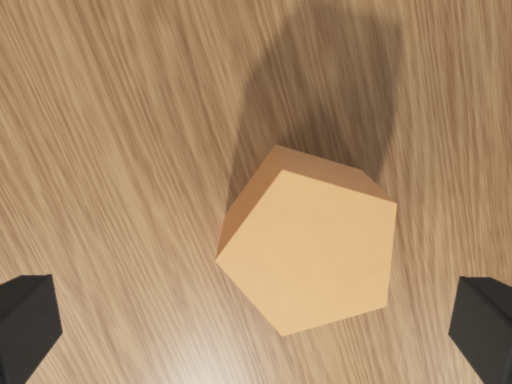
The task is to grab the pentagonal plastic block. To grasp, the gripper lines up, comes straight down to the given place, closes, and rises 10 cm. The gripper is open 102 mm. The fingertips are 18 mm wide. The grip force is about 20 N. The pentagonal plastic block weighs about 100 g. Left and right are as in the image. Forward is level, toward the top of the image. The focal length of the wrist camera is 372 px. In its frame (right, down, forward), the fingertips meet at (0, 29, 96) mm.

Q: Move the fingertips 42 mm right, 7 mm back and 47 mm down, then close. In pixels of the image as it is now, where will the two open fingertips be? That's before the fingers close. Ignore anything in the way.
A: (233, 246) and (499, 247)

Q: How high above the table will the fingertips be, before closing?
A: 27 mm

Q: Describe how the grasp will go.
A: A finger hits the pentagonal plastic block on the way in.

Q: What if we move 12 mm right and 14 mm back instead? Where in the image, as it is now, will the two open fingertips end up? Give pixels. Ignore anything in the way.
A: (111, 348) and (489, 350)

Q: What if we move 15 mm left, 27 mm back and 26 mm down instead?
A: (66, 325) and (359, 326)
